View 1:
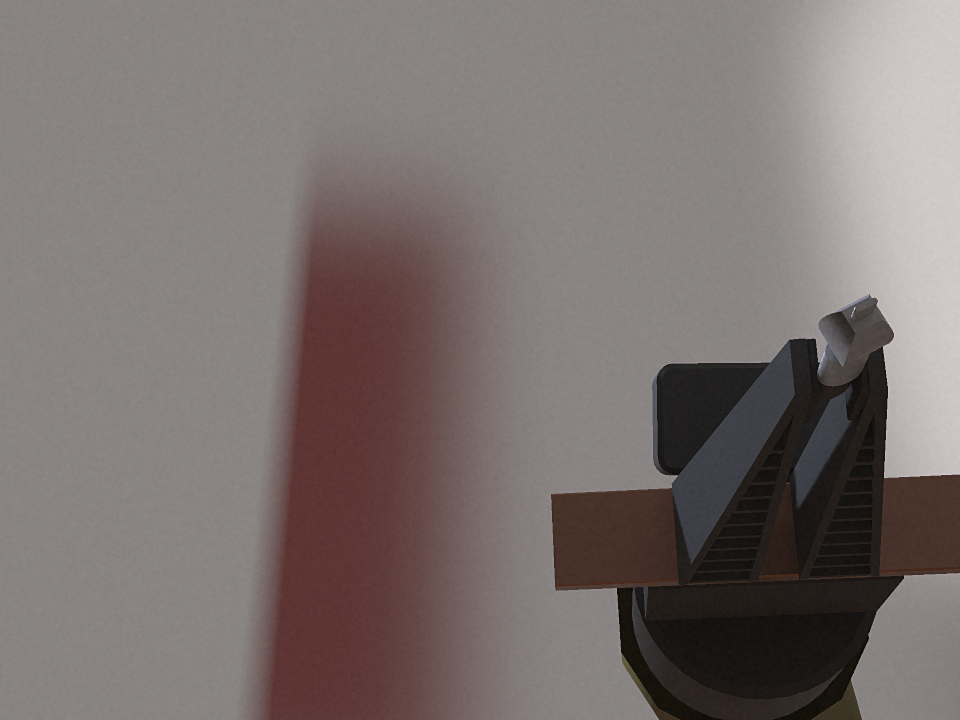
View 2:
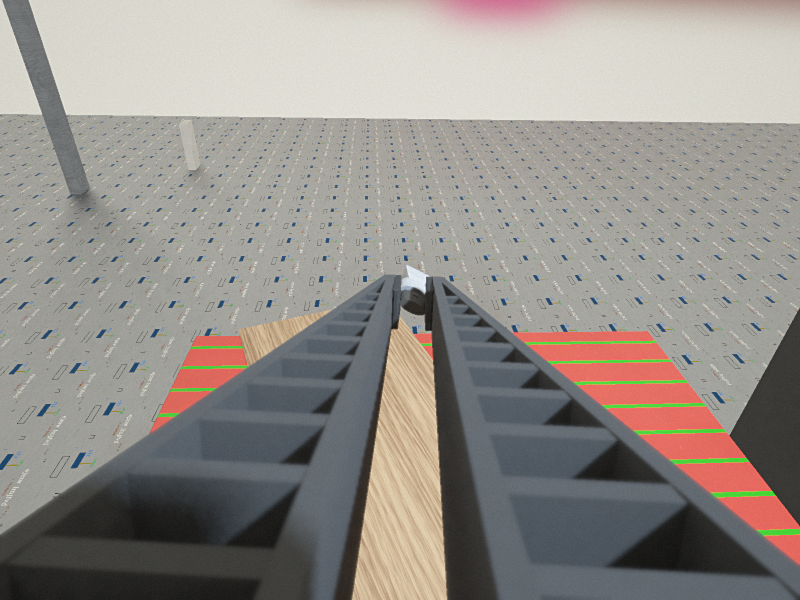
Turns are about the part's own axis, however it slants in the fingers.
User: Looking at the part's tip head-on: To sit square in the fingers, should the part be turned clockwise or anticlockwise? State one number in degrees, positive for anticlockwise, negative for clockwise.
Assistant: -25
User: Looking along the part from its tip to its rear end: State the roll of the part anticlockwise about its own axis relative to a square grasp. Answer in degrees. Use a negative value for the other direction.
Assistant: 25
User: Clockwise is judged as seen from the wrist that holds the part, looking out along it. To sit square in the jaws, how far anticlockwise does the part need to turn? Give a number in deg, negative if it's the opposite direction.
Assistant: 25
